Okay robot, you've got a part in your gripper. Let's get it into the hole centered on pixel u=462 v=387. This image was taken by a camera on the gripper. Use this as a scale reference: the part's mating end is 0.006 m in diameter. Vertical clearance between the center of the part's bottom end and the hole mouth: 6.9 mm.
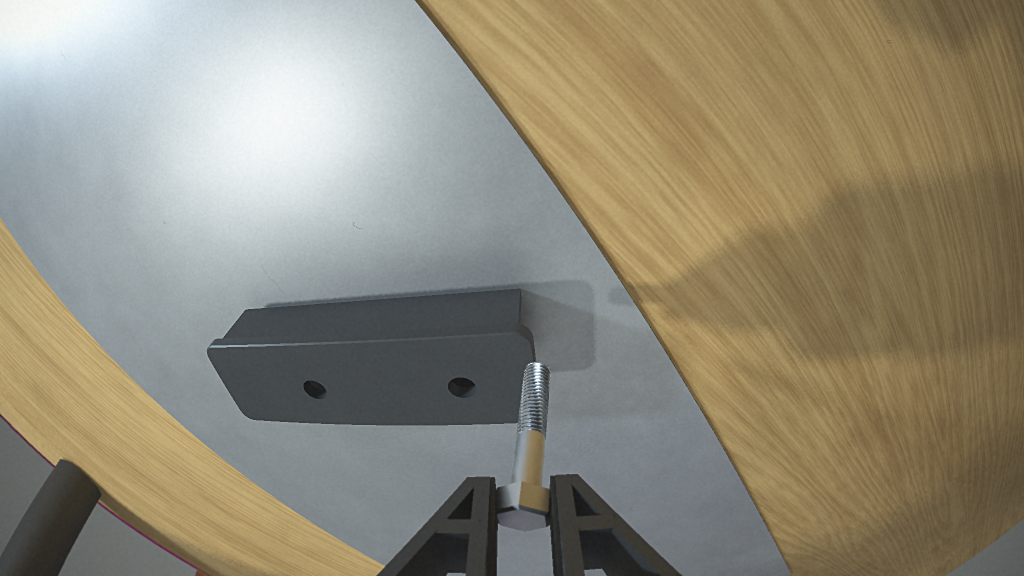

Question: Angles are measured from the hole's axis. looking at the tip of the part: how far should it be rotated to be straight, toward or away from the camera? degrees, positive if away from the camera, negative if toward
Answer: +4.3°
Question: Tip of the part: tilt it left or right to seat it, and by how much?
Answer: Left by 3.0°
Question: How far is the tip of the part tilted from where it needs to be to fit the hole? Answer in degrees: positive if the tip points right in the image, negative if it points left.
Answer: +3.0°
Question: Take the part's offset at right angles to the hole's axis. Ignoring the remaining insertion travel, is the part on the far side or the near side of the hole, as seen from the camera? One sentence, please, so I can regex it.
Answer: It is on the near side.
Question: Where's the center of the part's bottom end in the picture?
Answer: (537, 370)
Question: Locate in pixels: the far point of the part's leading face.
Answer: (536, 379)
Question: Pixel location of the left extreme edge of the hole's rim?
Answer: (447, 386)
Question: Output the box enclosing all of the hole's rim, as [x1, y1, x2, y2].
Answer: [447, 377, 476, 397]
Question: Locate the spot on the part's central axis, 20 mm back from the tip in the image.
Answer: (530, 444)
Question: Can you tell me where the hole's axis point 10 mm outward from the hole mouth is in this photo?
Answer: (456, 416)
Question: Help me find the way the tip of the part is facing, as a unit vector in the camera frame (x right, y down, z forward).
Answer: [0.11, -0.59, 0.80]
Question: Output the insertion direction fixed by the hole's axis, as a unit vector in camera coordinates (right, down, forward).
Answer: [0.05, -0.54, 0.84]
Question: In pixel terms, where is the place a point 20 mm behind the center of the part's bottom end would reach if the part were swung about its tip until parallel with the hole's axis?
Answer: (536, 440)
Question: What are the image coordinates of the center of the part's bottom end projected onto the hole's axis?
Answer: (458, 407)
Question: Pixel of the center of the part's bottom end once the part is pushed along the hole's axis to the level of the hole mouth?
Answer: (537, 350)
